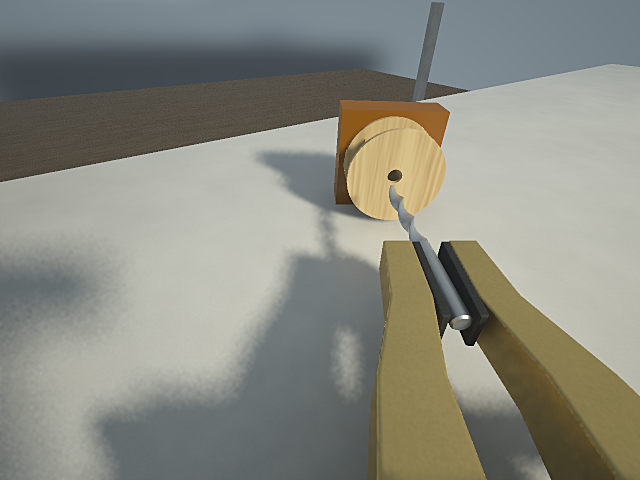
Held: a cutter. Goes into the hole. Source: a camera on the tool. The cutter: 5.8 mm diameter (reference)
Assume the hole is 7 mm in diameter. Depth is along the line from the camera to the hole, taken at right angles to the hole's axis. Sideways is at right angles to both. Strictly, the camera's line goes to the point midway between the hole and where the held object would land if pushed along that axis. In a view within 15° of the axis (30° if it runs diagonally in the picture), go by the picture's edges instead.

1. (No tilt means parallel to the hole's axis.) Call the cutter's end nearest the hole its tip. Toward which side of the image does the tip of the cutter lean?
Left
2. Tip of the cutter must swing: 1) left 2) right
2
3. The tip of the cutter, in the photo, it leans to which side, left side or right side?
left
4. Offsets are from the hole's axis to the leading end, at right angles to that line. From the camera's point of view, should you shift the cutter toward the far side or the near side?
The far side
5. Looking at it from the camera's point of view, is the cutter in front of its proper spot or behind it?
front
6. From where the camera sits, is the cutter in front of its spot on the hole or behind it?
in front
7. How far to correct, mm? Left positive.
-3.7 mm
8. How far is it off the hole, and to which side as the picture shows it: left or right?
3.7 mm to the left
